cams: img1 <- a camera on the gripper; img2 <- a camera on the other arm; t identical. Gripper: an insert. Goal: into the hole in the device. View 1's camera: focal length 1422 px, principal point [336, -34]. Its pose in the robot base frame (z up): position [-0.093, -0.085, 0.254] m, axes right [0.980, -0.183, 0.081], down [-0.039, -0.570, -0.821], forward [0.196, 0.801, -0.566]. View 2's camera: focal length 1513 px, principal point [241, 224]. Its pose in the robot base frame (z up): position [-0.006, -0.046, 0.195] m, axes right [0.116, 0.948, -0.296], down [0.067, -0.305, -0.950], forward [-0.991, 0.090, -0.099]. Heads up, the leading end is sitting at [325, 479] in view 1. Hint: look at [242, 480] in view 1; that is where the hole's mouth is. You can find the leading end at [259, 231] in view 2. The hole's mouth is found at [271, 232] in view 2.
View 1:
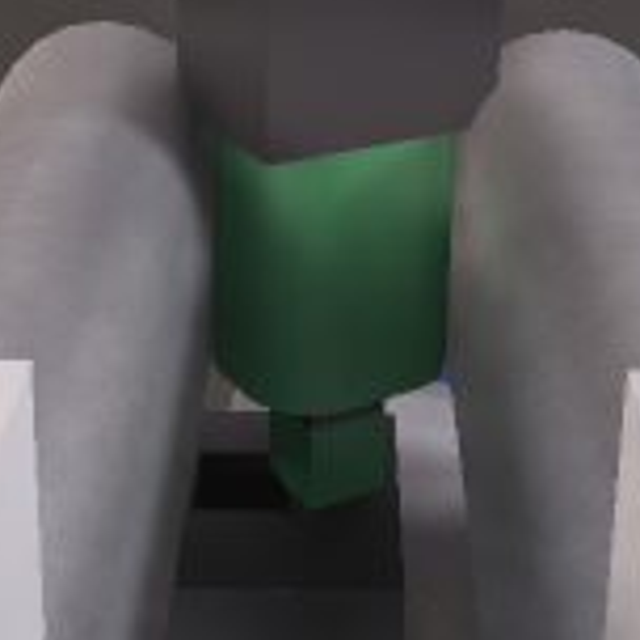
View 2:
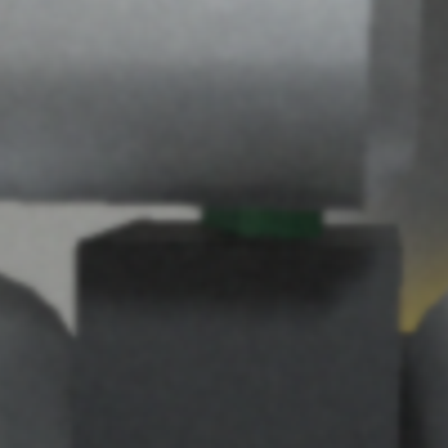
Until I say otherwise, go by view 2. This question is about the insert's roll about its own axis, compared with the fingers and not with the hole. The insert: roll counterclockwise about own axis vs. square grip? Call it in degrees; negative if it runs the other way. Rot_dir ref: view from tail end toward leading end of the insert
31
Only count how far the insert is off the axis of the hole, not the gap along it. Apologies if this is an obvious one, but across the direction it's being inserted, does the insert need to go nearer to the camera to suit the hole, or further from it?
further
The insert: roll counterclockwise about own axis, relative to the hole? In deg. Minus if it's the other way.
31
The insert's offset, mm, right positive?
-0.6 mm
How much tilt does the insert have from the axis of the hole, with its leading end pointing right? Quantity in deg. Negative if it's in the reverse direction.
-4
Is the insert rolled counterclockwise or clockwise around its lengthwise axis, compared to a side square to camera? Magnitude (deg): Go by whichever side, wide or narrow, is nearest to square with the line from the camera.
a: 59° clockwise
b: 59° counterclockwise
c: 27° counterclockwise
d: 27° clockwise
c
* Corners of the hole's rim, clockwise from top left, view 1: [200, 450], [291, 452], [288, 511], [190, 510]
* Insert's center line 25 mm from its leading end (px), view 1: [336, 36]
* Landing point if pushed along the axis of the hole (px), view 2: [259, 238]
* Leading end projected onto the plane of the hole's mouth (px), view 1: [325, 485]
